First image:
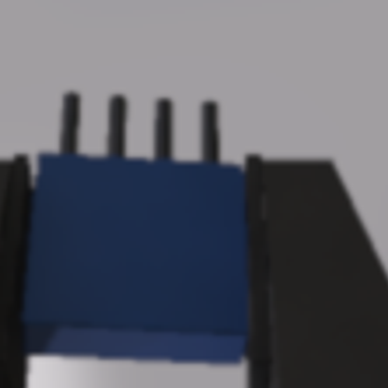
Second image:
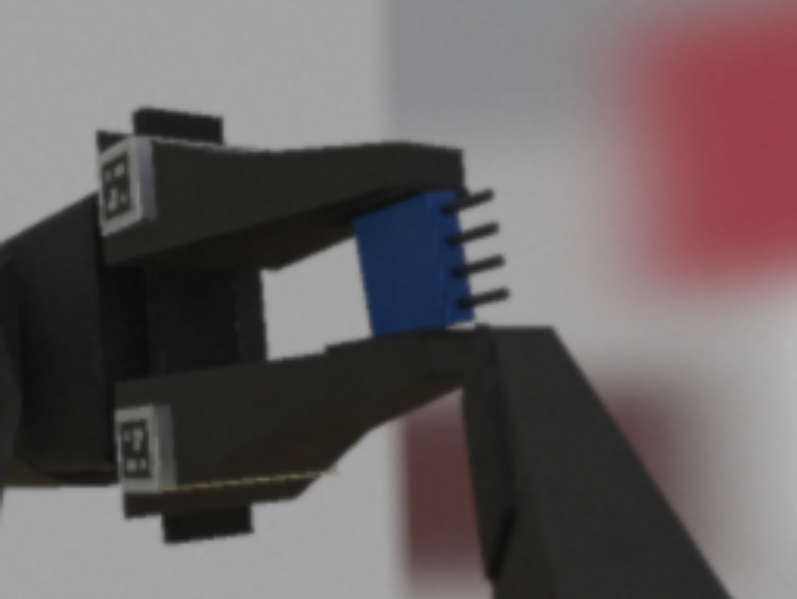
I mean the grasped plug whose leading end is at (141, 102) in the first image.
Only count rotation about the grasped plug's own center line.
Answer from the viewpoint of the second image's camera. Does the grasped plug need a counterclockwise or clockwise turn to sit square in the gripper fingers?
clockwise
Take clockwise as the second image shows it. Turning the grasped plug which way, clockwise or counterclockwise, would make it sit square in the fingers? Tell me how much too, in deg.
clockwise, 6°
